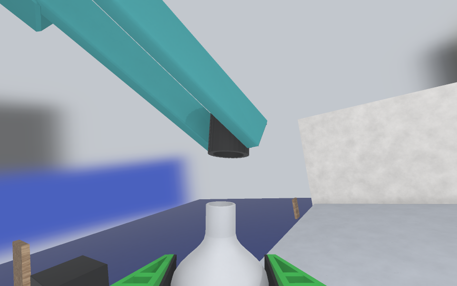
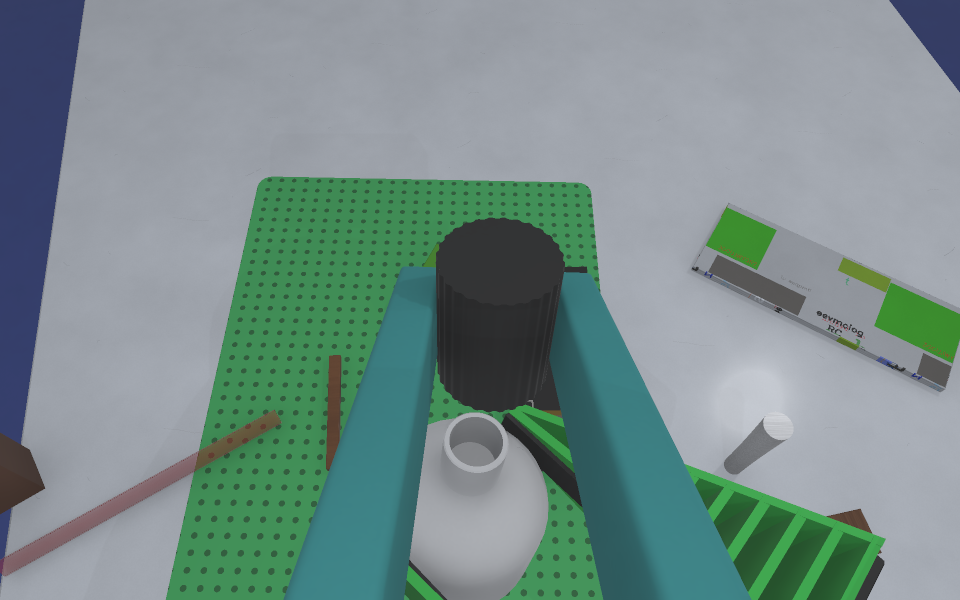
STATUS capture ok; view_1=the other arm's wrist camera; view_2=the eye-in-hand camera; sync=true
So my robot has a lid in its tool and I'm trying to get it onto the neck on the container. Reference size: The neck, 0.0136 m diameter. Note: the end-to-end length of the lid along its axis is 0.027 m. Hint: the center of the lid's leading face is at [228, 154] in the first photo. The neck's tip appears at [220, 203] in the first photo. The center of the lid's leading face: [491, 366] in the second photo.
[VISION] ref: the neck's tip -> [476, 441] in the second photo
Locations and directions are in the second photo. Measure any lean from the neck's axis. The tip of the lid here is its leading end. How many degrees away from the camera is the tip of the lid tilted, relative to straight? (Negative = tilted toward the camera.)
-6°

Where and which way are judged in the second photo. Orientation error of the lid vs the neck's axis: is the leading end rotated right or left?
right

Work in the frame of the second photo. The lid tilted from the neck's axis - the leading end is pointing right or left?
right

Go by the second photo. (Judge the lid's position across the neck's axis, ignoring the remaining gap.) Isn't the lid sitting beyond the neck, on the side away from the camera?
Yes

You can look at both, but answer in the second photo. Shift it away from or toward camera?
Toward
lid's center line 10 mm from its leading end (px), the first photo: [229, 134]
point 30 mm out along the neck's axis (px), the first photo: [221, 138]
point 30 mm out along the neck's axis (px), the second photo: [493, 364]
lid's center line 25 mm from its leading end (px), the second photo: [499, 267]
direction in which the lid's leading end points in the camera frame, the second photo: [-0.04, 0.68, 0.73]
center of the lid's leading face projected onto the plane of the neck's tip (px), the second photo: [479, 423]
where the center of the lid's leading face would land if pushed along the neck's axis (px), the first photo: [228, 202]
